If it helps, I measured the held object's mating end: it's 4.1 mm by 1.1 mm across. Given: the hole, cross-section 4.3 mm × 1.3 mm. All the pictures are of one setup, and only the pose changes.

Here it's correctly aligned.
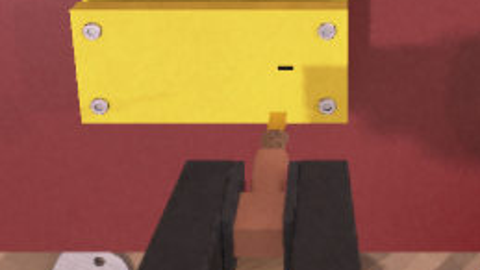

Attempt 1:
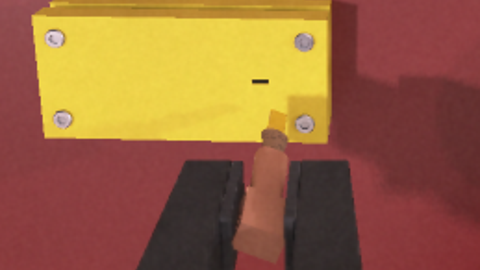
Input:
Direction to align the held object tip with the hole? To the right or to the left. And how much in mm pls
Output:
left, 6.7 mm
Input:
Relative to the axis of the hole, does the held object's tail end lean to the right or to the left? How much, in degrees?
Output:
right, 3°
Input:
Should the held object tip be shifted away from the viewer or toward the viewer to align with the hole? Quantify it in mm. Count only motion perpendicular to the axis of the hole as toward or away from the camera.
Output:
toward, 1.7 mm
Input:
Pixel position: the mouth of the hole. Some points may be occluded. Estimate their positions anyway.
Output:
[260, 81]
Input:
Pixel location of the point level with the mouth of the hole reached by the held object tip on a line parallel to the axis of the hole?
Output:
[283, 96]
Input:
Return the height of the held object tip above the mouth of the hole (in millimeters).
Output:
11.6 mm
